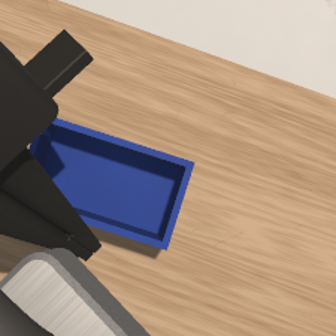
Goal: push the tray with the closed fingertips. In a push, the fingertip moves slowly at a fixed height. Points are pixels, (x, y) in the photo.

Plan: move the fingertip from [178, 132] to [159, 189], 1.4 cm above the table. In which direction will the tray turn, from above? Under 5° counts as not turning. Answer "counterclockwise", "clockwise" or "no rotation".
clockwise
